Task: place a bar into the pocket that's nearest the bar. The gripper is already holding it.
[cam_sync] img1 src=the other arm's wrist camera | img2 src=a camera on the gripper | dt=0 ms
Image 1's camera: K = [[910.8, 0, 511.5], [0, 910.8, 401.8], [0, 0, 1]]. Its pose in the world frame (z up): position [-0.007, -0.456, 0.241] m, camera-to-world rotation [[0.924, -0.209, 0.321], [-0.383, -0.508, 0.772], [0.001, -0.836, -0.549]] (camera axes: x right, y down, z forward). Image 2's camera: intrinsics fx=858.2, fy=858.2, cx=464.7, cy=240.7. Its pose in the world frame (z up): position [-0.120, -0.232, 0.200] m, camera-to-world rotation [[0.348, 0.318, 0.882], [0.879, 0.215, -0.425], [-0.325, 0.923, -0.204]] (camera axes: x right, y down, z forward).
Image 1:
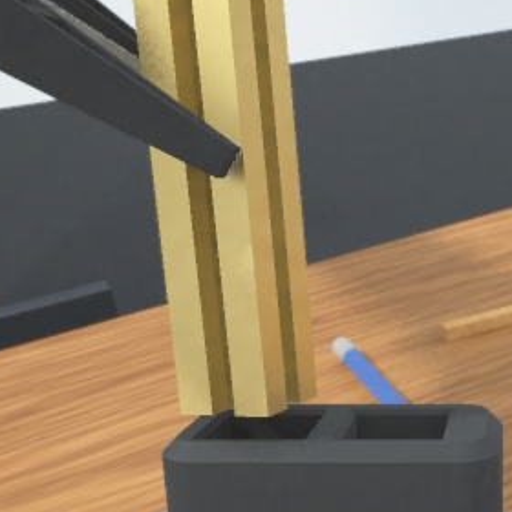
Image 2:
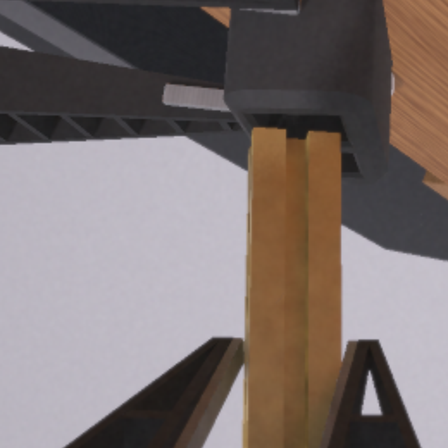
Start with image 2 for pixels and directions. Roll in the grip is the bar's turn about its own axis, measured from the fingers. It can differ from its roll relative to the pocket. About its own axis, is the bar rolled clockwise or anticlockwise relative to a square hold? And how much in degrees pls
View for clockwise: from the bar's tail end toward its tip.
16.2° clockwise
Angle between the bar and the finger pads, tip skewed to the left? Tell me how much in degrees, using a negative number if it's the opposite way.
3.4
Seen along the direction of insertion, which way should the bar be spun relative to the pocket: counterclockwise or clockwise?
It should be spun counterclockwise.
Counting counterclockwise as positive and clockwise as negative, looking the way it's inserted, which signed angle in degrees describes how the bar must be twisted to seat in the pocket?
16.3°
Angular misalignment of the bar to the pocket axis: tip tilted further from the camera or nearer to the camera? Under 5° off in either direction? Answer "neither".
neither
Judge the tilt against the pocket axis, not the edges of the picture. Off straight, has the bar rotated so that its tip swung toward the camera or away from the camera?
Away from the camera
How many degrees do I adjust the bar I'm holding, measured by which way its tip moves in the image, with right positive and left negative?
2.9°
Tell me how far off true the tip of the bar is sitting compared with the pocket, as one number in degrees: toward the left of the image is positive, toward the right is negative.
2.9°
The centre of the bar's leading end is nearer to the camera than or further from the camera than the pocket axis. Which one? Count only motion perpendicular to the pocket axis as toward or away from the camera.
nearer
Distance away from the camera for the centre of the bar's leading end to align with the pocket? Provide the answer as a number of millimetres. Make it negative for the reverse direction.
1
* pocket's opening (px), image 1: (263, 423)
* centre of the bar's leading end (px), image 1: (251, 405)
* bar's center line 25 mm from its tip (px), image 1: (235, 244)
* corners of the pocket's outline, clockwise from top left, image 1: (198, 437), (229, 409), (322, 409), (301, 437)
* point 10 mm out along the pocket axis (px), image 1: (259, 361)
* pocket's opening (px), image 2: (301, 131)
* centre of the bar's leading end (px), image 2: (292, 145)
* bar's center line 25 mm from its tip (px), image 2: (291, 279)
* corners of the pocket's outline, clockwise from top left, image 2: (248, 115), (338, 117), (348, 145), (267, 144)
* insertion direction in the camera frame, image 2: [0.02, -0.98, 0.21]
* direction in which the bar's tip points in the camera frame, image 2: [-0.04, -0.97, 0.25]
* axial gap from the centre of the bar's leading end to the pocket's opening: 3 mm
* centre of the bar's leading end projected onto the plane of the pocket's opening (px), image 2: (293, 128)
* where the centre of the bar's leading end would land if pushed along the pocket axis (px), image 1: (253, 425)
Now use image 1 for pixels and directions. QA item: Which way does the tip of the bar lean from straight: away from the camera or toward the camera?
The tip leans 3.9° toward the camera.
